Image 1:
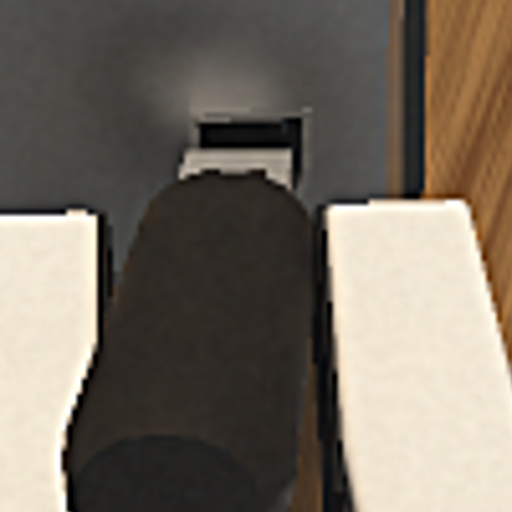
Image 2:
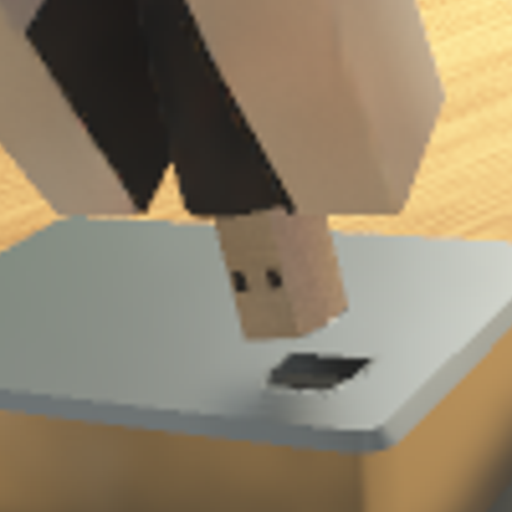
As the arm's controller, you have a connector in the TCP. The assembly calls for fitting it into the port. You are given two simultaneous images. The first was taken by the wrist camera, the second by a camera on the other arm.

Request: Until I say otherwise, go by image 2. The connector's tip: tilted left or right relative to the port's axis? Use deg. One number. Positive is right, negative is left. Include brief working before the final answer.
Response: Tip at (292, 327)
10 mm back along its center line: (265, 219)
If it were straight, that would be at (279, 219)
The difference has a component of 14.4 px left
At about 11.47 px/mm, that's 14.4 / 11.47 = 1.3 mm
Its back end leans asin(1.3 / 10) = 7° that way, so its tip points right
Answer: 7
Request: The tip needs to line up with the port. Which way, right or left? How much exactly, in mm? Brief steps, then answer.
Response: Tip at (292, 327), port at (314, 372)
Gap along the axis ≈ 4.6 mm
Pushed straight in, it lands at (297, 374)
Its miss has a component of 16.4 px left
Scale that way ≈ 11.14 px/mm
Offset = 16.4 / 11.14 = 1.5 mm
Answer: right, 1.5 mm
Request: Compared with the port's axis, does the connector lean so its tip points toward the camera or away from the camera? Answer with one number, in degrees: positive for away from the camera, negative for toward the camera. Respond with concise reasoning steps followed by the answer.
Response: If it were straight, the connector would be seen about 69° from end-on
It's seen about 74° from end-on
Its back end leans 74 - 69 = 5° away from the camera, so its tip points toward the camera
Answer: -5
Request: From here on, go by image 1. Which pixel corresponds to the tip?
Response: (240, 195)
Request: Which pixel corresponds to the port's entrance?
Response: (251, 166)
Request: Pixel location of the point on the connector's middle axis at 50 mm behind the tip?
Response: (171, 498)
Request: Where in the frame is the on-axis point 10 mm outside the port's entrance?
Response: (262, 209)
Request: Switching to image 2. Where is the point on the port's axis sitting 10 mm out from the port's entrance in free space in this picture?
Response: (301, 266)
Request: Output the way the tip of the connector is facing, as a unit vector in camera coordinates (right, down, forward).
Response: [0.17, 0.94, 0.28]
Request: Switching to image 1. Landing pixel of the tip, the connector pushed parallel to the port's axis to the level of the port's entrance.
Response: (236, 176)
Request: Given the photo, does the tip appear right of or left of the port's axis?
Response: left
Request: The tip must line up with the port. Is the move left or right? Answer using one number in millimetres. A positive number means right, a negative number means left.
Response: 1.4
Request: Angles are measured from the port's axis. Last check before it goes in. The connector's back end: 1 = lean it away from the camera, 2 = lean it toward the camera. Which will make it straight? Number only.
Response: 1
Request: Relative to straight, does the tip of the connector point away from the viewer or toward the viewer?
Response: away
